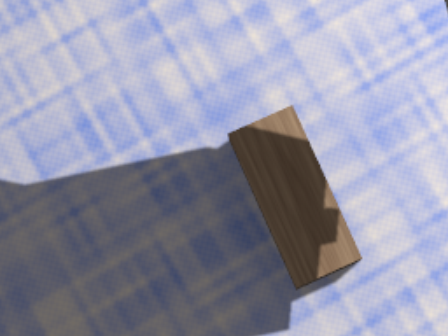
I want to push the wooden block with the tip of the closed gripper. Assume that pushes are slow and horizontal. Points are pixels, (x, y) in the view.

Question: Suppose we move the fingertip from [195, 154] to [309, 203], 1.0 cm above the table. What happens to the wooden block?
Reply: It slides, and turns clockwise by about 30° (seen from above).
